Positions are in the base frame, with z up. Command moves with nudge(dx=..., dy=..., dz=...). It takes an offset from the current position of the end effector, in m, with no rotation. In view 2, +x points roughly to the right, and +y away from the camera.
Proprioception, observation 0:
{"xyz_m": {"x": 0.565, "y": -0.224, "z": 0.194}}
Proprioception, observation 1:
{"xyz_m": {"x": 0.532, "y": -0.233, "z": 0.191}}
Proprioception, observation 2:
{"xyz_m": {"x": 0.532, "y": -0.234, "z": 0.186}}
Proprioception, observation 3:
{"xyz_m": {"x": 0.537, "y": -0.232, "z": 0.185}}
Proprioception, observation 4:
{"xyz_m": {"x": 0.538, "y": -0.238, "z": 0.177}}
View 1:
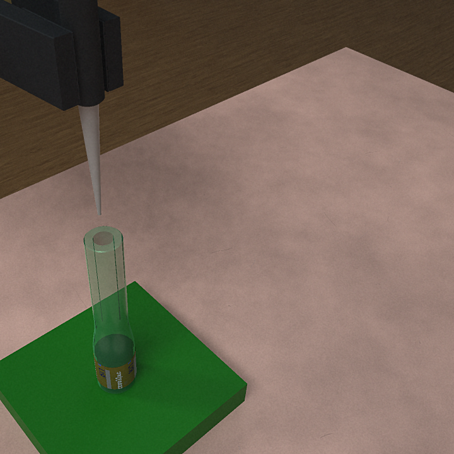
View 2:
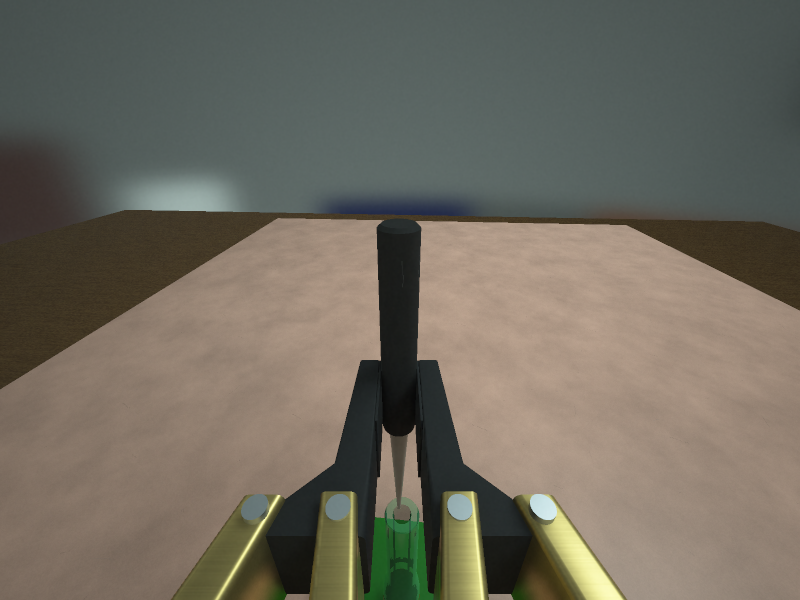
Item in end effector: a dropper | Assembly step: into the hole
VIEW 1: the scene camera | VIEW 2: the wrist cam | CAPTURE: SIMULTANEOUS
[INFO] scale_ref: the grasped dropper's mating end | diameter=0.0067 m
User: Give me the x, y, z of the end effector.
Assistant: {"x": 0.538, "y": -0.238, "z": 0.177}
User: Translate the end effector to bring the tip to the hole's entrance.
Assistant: nudge(dx=0.001, dy=0.003, dz=-0.010)
